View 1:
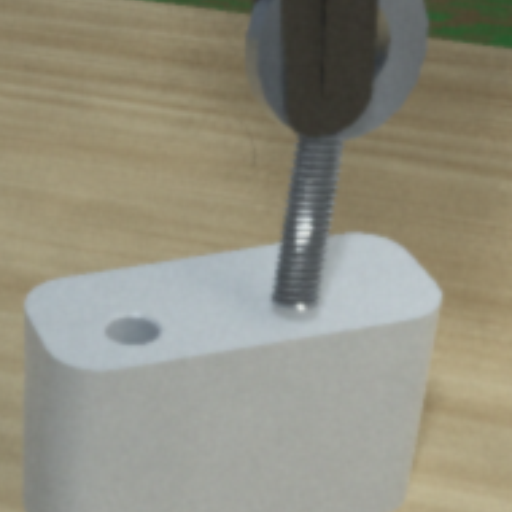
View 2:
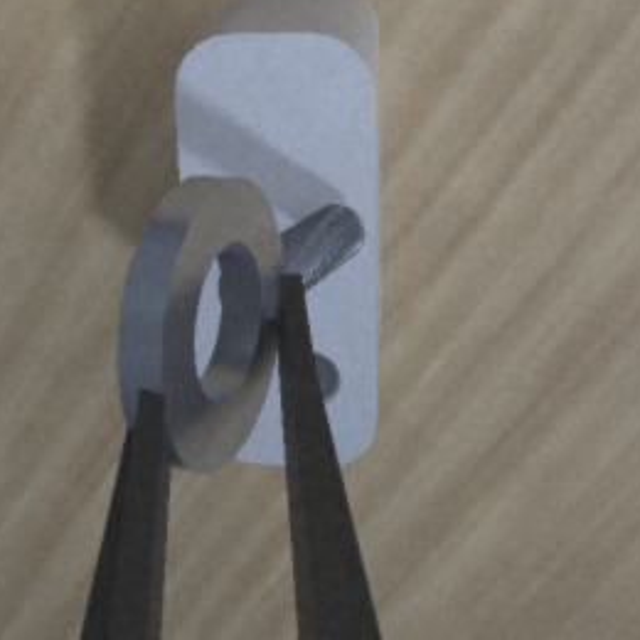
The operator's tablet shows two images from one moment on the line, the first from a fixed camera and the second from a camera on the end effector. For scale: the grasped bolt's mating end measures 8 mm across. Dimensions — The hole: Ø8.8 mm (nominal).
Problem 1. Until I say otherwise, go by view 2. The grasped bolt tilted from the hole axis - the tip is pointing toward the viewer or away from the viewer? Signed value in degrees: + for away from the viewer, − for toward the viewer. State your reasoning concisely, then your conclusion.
Tip at [339, 231]
50 mm back along its center line: [170, 344]
If it were straight, that would be at [309, 454]
The difference has a component of 65.7 px toward the viewer
At about 9.31 px/mm, that's 65.7 / 9.31 = 7.1 mm
Its tail end leans asin(7.1 / 50) = 8° that way, so its tip points away from the viewer
Answer: +8
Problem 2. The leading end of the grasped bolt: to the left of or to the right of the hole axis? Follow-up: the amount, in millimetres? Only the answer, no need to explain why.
Right, 1.4 mm
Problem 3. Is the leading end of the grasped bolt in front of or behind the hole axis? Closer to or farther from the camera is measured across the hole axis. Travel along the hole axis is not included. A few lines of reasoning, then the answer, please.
View 2: tip at [339, 231], hole at [308, 379]
View 1: tip at [293, 304], hole at [132, 328]
Let g be the gap along the axis, d the offset away from view 2's camera, and s the offset to the right in view 2
s ≈ 1.4 mm
In view 2 it looks -20.4 mm out along the axis: 0.54 g + 0.84 d - 0.01 s = -20.4
In view 1 it looks 5.1 mm out along the axis: 0.84 g - 0.12 d - 0.53 s = 5.1
Solving: g = 3.2 mm, d = -26.3 mm
Answer: In front
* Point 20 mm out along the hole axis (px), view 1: [138, 221]
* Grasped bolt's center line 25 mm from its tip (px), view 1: [318, 151]
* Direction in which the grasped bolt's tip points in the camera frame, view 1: [-0.09, 0.92, 0.37]
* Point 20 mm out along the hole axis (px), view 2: [295, 464]
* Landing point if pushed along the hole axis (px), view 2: [340, 221]
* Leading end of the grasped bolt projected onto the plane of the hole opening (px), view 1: [291, 321]
